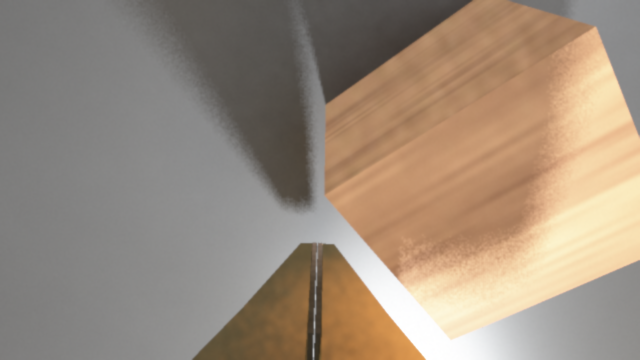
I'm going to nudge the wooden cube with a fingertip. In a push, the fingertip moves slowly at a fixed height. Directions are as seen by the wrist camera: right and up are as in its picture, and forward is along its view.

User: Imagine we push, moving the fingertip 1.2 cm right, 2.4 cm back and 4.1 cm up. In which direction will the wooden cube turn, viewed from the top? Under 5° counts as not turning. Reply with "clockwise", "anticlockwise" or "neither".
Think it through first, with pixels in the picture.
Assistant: The push goes from [316, 264] to [369, 100].
In the picture, it goes mostly up.
The center of mass is at [467, 159]. Projected to the push's height, it's at [453, 138].
The push's line passes left of the center of mass.
Pushing up, left of the center of mass, turns it clockwise.
Answer: clockwise
